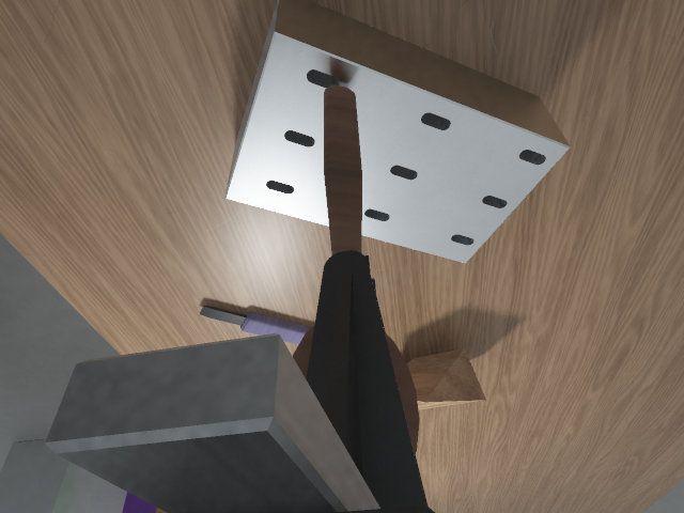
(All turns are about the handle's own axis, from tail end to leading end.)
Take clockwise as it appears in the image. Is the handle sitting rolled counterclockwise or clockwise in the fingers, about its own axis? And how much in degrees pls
clockwise, 23.7 degrees

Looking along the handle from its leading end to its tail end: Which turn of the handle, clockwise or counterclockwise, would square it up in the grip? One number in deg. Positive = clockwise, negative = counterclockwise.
23.7

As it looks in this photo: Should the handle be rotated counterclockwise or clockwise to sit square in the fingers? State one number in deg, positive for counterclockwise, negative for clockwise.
23.7

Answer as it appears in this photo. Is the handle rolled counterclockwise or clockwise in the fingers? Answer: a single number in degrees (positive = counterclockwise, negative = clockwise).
-23.7
